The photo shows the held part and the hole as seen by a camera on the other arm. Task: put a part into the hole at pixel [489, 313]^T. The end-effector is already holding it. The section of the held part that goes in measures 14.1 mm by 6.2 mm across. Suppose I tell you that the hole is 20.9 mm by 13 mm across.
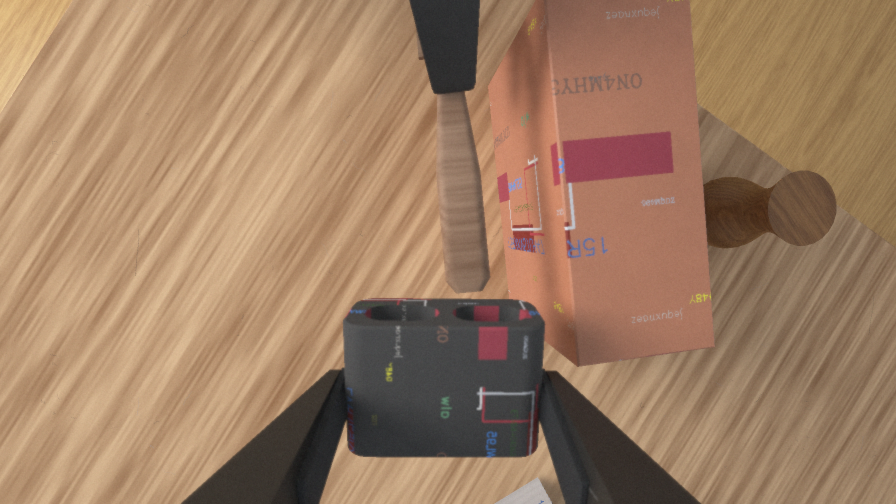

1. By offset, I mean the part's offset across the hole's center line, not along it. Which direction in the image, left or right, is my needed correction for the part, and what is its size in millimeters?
Right, 6.1 mm
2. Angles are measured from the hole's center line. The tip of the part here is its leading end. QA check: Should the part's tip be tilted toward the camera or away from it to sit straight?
The tip should be tilted 12° away from the camera.
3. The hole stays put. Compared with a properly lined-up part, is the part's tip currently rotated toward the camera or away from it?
The tip is rotated 12° toward the camera.
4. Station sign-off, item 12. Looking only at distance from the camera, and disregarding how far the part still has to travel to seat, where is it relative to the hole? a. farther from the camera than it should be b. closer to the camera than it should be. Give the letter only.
a
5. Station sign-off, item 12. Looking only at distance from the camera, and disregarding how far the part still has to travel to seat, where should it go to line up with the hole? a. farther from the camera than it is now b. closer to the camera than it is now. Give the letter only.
b
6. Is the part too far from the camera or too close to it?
Too far from the camera, by 13.6 mm.
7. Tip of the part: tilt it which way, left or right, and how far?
7° to the left
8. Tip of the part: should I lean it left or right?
Left.
